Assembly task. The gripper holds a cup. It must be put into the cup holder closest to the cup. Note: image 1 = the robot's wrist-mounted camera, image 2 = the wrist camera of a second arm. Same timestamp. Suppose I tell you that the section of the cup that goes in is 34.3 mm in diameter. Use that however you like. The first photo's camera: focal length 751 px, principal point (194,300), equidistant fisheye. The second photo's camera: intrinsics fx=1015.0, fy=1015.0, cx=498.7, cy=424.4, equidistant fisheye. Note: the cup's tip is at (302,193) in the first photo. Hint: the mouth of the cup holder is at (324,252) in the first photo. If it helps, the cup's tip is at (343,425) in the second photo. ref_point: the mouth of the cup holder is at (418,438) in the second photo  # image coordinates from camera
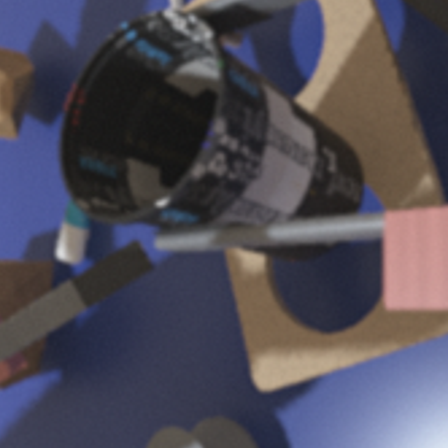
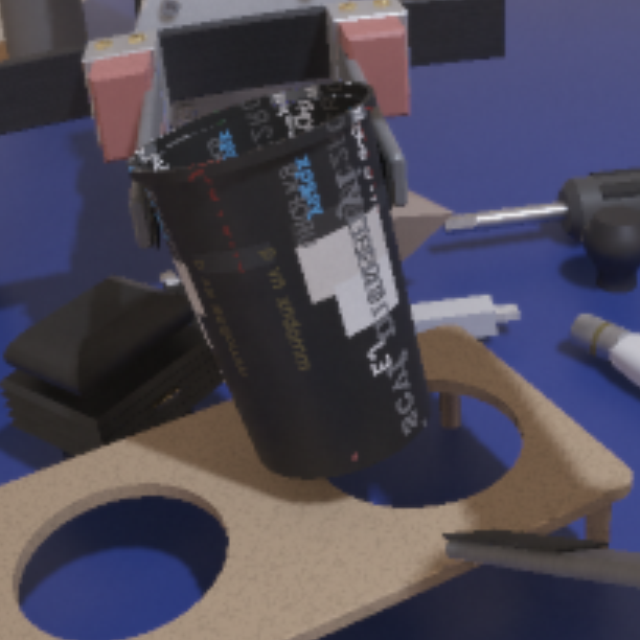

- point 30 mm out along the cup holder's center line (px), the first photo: (242,246)
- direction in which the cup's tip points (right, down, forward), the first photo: [0.64, 0.15, 0.76]
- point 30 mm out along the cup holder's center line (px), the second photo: (406,305)
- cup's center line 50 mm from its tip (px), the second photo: (265,177)
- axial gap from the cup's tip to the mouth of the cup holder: 7 mm
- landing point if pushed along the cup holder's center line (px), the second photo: (347,454)
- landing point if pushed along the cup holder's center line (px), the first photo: (320,196)

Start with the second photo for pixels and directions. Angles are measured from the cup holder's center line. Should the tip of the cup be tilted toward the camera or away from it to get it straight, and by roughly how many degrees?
Away from the camera, 6.5°

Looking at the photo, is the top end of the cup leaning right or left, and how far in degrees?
Left, 9.2°

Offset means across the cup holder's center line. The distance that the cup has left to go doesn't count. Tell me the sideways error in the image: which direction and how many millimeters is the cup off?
Left, 14 mm

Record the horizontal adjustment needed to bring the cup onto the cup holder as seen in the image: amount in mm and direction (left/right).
14 mm right

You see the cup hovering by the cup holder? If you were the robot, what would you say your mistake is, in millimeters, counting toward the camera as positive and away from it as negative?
+3 mm
